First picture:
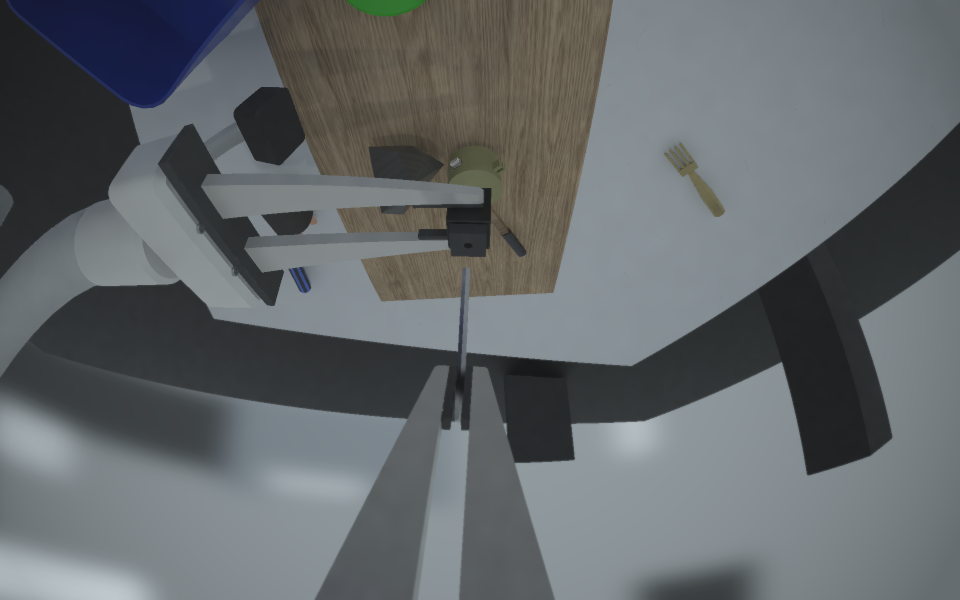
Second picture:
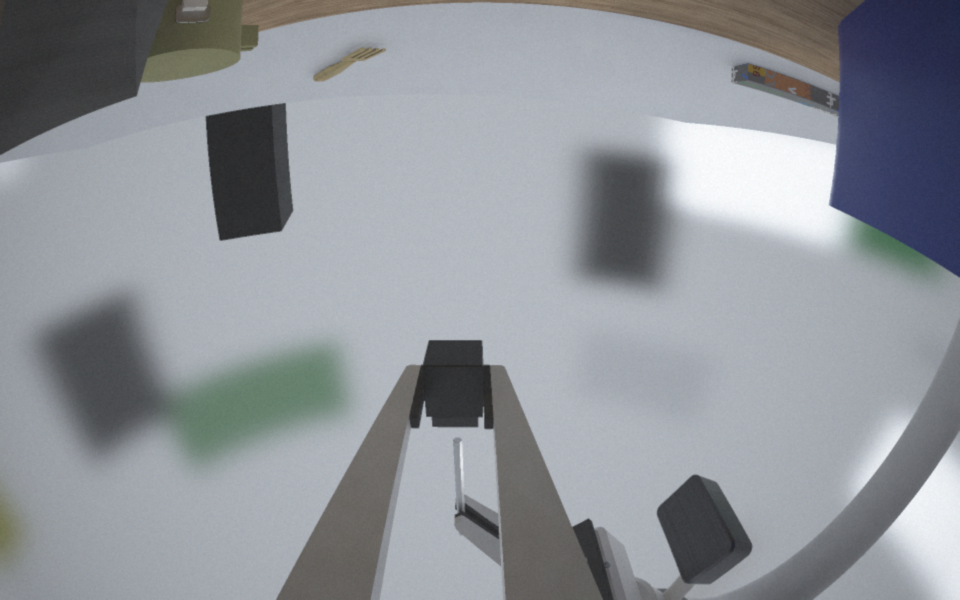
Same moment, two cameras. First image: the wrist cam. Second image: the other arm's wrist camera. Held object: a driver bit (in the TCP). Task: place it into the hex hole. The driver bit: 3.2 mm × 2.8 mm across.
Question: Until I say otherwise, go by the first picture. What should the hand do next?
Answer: It's lined up and straight, so slide it straight in.

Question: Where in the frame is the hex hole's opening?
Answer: (468, 245)

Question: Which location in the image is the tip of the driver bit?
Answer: (466, 269)

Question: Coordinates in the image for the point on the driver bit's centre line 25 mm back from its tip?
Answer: (463, 329)

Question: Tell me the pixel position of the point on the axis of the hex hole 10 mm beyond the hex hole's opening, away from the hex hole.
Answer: (466, 266)

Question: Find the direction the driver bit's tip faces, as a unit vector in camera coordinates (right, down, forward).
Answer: [0.03, -0.87, 0.50]

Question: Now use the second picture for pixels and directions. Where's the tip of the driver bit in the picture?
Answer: (457, 439)

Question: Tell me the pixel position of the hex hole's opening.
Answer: (456, 414)

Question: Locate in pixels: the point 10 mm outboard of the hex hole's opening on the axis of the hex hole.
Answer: (456, 436)

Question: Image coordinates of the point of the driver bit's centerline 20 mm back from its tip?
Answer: (459, 478)

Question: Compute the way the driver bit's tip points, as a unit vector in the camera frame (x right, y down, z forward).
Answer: [0.00, -0.94, -0.35]

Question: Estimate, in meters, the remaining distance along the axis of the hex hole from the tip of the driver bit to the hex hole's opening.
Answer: 0.0113 m

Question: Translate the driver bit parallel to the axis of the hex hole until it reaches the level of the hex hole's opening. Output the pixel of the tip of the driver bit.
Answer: (456, 414)

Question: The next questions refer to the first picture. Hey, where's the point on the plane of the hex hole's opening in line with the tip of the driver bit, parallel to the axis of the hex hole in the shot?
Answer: (467, 245)
